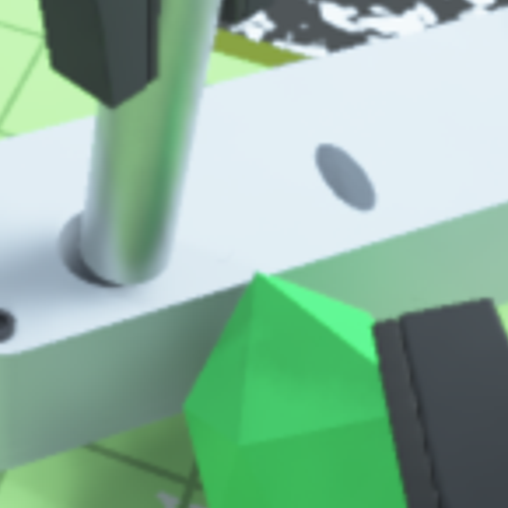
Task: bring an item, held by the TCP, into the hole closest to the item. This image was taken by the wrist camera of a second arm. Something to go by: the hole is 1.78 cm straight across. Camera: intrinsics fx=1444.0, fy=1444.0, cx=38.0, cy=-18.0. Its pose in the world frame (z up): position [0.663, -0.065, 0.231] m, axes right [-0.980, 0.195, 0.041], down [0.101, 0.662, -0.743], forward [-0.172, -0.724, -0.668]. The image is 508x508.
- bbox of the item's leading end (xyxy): [79, 211, 172, 284]

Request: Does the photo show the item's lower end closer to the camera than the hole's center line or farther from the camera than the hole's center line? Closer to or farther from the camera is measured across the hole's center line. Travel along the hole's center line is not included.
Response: closer

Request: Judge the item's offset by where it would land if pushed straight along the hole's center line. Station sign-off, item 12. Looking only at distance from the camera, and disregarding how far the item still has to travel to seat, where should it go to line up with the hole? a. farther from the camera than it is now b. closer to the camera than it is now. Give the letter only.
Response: a
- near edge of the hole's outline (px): (102, 286)

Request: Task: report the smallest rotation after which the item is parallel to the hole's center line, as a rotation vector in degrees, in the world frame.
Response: [-1, 1, 0]
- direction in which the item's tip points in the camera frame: [-0.06, 0.75, 0.65]
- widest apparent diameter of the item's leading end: 93 px
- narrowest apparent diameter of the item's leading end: 72 px

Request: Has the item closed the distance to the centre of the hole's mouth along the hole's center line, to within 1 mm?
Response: no
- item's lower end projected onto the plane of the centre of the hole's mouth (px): (124, 258)

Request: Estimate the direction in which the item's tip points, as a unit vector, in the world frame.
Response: [0.02, 0.01, -1.00]
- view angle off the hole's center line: 38 degrees
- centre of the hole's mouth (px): (107, 245)
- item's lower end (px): (125, 247)

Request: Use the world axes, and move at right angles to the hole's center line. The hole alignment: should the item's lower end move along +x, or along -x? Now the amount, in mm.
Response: 2.3 mm +x
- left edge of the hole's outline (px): (57, 239)
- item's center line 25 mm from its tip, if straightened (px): (138, 152)
